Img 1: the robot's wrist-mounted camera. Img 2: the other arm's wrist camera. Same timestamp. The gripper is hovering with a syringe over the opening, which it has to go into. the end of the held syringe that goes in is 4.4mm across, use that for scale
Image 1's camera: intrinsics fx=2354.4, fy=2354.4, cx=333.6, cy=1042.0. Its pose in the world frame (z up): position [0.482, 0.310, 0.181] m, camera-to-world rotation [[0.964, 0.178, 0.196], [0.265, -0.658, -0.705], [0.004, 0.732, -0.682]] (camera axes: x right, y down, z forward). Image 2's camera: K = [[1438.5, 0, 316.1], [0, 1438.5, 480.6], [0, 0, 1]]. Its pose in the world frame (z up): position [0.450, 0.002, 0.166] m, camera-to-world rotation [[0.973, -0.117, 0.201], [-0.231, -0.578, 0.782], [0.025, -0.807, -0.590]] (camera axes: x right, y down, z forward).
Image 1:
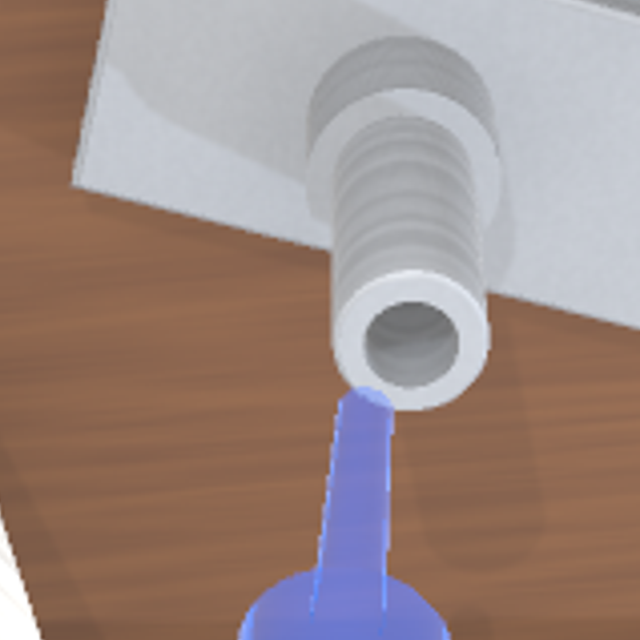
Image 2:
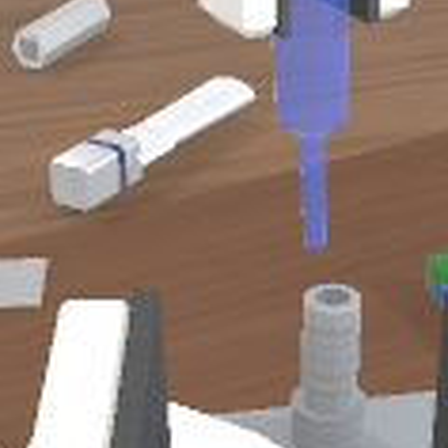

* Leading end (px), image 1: [365, 410]
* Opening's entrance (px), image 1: [411, 345]
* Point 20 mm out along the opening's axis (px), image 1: [419, 514]
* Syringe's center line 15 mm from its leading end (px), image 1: [353, 551]
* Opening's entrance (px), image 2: [332, 296]
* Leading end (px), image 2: [314, 244]
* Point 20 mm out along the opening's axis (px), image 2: [336, 196]
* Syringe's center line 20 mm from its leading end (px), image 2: [311, 142]
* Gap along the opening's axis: 10.7 mm
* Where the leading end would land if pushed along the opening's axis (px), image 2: [312, 296]
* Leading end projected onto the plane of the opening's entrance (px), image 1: [363, 324]

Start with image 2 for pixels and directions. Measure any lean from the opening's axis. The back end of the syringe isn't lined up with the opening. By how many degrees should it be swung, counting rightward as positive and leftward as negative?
+2°

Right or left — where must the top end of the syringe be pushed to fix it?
It must be pushed to the right.

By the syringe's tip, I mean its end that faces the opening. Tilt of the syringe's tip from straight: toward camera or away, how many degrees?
Away, 3°

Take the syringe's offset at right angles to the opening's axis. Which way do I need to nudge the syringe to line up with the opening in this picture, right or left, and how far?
Right, 3.7 mm

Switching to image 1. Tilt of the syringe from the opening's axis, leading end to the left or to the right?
Right

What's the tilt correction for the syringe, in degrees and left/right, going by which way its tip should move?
4° left
